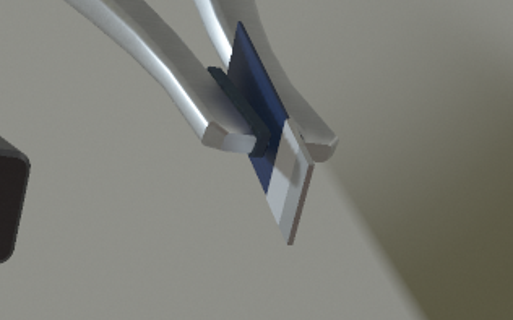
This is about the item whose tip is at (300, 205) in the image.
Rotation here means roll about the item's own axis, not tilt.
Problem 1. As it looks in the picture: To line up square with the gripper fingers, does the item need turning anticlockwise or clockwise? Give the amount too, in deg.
13 degrees clockwise

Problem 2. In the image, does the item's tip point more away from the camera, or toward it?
toward
